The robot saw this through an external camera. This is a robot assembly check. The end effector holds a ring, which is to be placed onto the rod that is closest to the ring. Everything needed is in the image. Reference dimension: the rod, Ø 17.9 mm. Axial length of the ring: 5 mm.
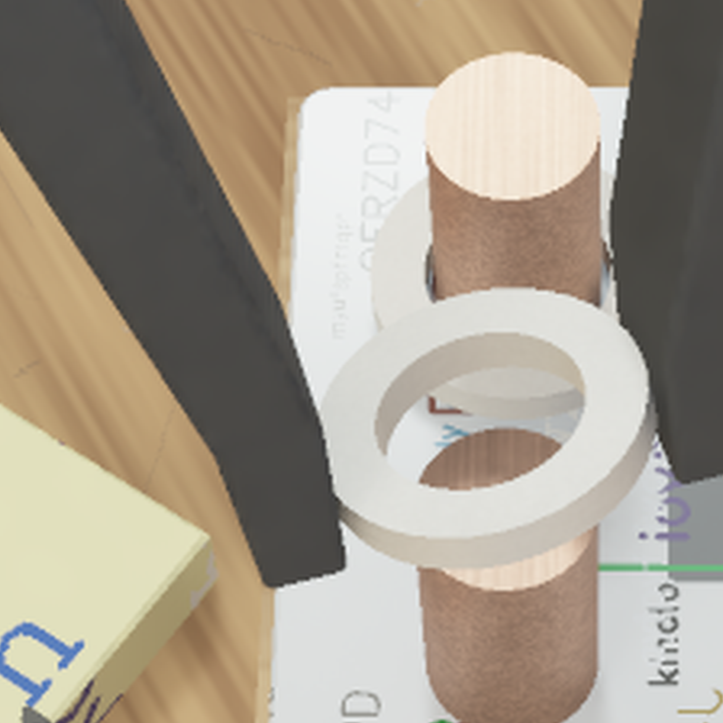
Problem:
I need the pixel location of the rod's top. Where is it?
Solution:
(504, 508)
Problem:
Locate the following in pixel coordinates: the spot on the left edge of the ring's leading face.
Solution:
(326, 473)
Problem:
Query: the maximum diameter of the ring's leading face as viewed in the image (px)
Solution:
337
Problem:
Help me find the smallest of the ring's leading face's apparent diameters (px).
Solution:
237
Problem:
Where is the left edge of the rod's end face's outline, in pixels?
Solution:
(411, 513)
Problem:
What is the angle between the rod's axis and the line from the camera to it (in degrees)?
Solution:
29
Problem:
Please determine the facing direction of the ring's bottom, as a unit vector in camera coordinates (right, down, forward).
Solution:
[0.21, 0.66, 0.72]
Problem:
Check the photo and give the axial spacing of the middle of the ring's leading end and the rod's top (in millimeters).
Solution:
10
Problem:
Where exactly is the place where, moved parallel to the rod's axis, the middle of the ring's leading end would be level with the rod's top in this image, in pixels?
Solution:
(493, 498)
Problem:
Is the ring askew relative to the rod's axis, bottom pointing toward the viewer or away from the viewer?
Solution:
Toward
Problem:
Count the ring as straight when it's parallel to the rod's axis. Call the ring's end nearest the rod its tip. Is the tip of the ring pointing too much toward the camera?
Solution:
Yes
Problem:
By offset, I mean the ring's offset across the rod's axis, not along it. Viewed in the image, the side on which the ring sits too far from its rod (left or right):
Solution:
Left
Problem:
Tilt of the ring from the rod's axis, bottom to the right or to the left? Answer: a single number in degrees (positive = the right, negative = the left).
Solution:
10
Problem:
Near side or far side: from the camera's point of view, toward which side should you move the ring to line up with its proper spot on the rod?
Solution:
Near side
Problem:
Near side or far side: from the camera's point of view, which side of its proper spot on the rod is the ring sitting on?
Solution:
Far side
